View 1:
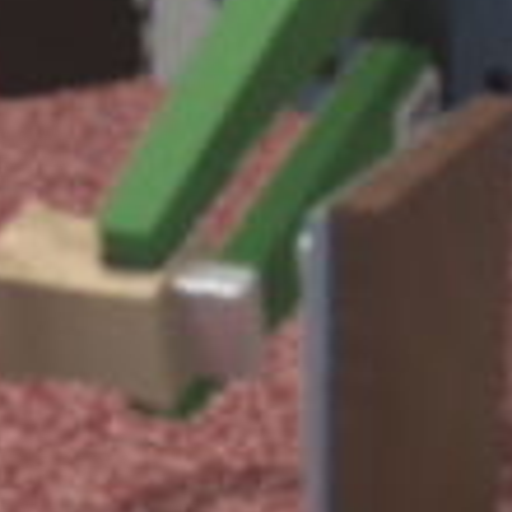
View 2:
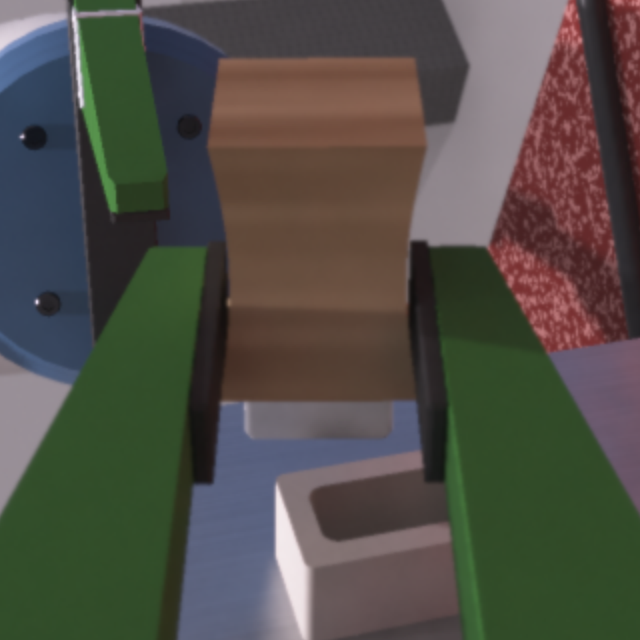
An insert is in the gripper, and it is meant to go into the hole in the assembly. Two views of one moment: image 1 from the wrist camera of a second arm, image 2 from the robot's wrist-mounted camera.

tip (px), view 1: [254, 327]
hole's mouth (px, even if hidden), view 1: [319, 362]
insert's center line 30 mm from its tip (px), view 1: [20, 292]
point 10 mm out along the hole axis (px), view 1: [240, 350]
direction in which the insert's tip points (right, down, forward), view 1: [0.95, 0.17, -0.25]
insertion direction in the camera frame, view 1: [0.95, 0.17, -0.28]
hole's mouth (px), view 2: [395, 501]
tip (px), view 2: [318, 420]
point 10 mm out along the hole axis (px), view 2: [400, 413]
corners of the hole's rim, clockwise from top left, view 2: [305, 488], [460, 461], [487, 514], [325, 544]
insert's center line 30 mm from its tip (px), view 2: [317, 116]
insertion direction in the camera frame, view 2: [-0.02, 0.85, 0.52]
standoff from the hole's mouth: 5.7 mm
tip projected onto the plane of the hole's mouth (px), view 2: [317, 469]
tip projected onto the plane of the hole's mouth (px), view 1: [301, 335]
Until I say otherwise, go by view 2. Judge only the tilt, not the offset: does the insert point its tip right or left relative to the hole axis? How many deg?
right, 1 degree
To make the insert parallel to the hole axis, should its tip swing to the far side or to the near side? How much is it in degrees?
far side, 1 degree
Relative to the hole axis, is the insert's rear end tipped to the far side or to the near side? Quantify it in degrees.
far side, 1 degree
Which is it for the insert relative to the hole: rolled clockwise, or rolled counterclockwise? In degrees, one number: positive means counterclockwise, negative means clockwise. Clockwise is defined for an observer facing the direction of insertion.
-15
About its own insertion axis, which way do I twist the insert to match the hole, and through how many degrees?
Counterclockwise, through 15 degrees.
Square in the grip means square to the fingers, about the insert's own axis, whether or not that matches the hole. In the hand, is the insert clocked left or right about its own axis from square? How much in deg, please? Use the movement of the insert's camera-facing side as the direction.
0 degrees
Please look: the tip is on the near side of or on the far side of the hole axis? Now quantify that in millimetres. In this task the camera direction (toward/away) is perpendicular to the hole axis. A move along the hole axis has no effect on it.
far side, 3.7 mm
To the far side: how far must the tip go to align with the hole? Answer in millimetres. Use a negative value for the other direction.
-3.7
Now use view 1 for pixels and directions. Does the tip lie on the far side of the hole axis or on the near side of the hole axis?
near side
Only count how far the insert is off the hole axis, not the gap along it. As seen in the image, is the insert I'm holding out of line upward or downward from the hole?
upward
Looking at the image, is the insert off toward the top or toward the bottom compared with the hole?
It's off toward the top of the image.
